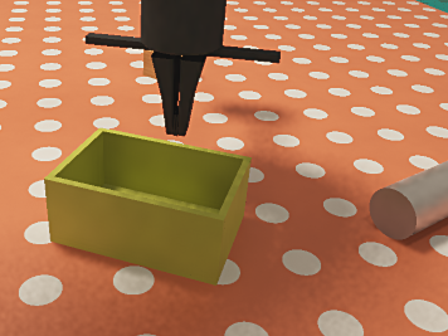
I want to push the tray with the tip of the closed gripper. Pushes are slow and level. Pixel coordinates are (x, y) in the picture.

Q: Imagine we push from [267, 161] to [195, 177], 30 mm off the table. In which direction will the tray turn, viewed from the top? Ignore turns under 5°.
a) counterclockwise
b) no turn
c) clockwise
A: c
